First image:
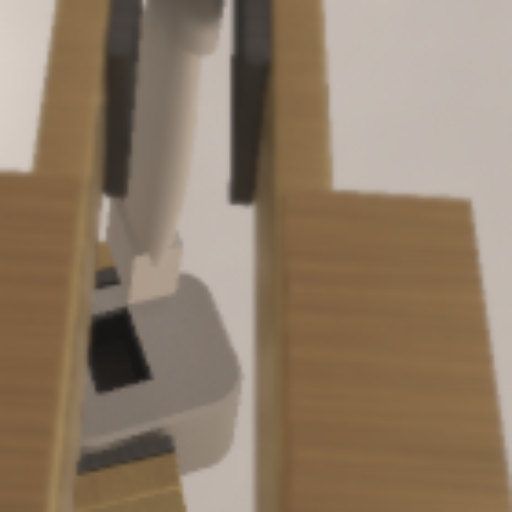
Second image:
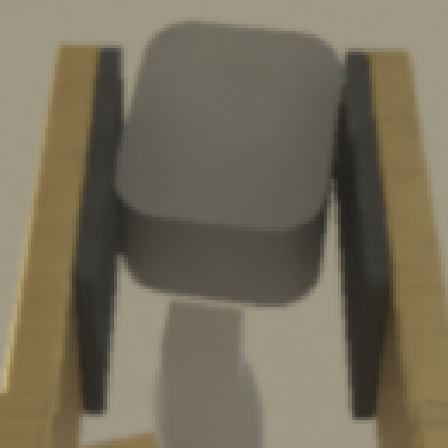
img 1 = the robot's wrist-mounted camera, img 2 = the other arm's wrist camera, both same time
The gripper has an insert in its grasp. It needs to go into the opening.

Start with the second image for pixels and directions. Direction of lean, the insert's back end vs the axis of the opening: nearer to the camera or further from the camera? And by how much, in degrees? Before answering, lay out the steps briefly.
Leading end at (202, 324)
30 mm back along its center line: (208, 424)
If it were straight, that would be at (206, 431)
The difference has a component of 6.6 px further from the camera
At about 6.24 px/mm, that's 6.6 / 6.24 = 1.1 mm
Its back end leans asin(1.1 / 30) = 2° that way, so its leading end points nearer to the camera
So: 2° further
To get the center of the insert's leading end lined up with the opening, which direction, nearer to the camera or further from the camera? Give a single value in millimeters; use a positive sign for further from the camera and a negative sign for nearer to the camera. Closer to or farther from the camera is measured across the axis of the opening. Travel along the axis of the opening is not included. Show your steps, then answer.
The second image: leading end at (202, 324), opening at (238, 223)
The first image: leading end at (139, 267), opening at (112, 349)
Let g be the gap along the axis, d the offset away from the second image's camera, and s the offset to the right in the second image
s ≈ -4.8 mm
In the second image it looks 13.4 mm out along the axis: 0.57 g - 0.82 d - 0.02 s = 13.4
In the first image it looks 2.9 mm across the axis (right is positive): 0.98 d - 0.19 s = 2.9
Solving: g = 26.3 mm, d = 2.0 mm
So: -2.0
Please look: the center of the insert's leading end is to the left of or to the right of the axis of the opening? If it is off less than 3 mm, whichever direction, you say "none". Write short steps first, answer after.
Leading end at (202, 324), opening at (238, 223)
Gap along the axis ≈ 26.3 mm
Pushed straight in, it lands at (198, 210)
Its miss has a component of 39.6 px to the left
Scale that way ≈ 8.27 px/mm
Offset = 39.6 / 8.27 = 4.8 mm
So: Left
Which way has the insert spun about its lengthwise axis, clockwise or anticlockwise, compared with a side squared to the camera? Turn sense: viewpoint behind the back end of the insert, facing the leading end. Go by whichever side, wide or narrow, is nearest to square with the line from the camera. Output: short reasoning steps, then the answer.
Across its leading end, its midline runs from (165, 320) to (239, 329)
Square to the camera, that would run from (165, 327) to (239, 322)
So it's rolled about 12° anticlockwise
So: Anticlockwise
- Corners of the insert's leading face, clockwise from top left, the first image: (107, 241), (150, 232), (173, 293), (128, 304)
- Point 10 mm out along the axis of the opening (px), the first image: (115, 309)
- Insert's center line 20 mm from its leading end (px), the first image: (153, 170)
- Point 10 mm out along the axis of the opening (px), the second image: (238, 269)
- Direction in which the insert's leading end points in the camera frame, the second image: [-0.03, -0.68, -0.74]
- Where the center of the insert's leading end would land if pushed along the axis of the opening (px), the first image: (130, 377)
